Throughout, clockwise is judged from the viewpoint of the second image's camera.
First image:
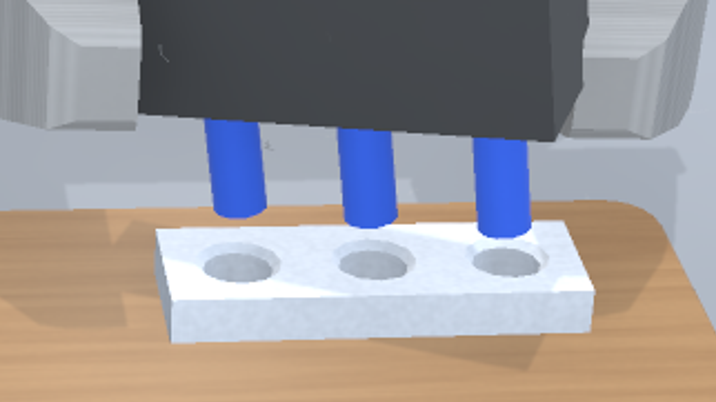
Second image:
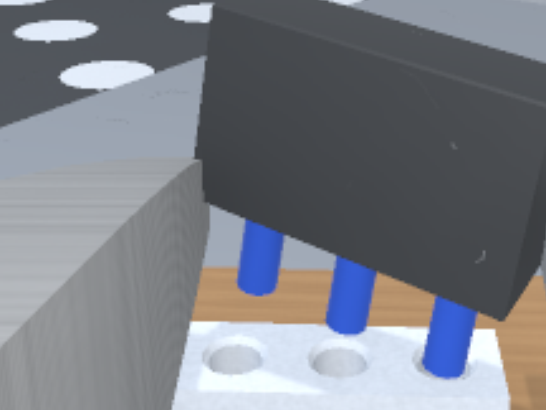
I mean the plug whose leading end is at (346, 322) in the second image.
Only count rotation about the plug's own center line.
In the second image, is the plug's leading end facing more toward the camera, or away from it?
Away

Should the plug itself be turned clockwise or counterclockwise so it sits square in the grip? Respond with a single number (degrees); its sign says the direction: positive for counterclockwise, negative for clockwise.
+25.6
